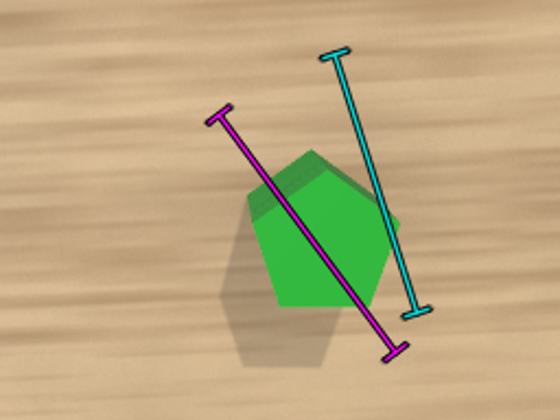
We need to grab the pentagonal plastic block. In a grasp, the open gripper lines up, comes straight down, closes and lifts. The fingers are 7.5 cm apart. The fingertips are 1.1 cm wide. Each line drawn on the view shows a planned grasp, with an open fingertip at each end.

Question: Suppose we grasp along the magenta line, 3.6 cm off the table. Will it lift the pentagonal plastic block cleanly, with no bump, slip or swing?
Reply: Yes
